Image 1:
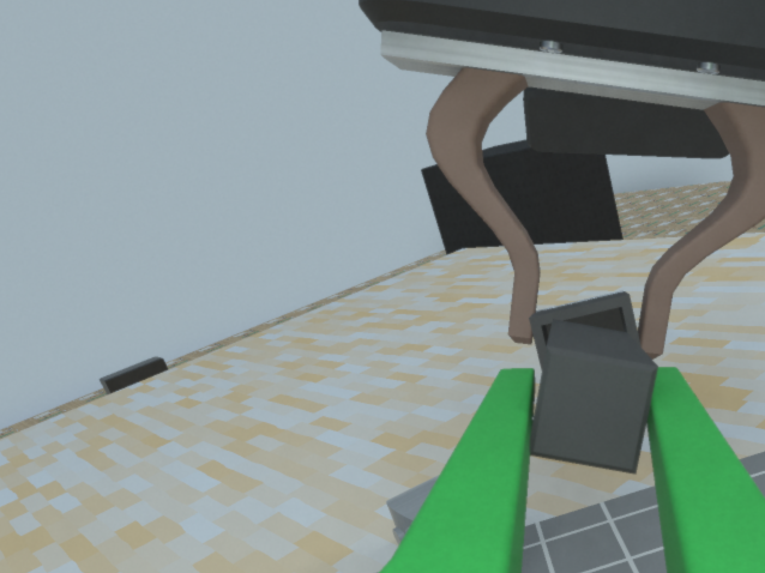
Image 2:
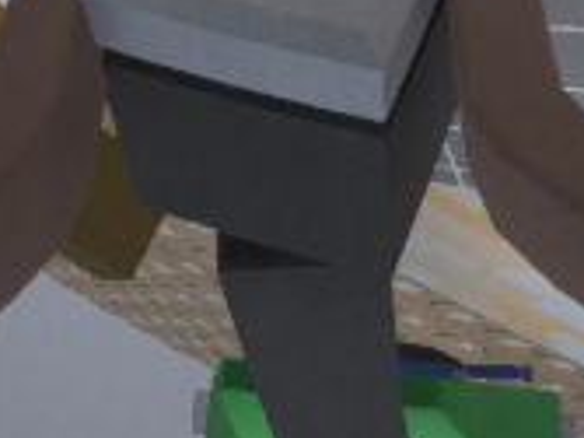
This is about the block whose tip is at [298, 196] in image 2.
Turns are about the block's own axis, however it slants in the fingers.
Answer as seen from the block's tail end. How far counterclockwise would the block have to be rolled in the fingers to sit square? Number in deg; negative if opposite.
11
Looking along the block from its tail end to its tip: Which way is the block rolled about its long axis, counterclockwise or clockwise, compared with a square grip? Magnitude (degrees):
11° clockwise
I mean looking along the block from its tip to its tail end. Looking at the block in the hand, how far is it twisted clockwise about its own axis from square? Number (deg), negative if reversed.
-11
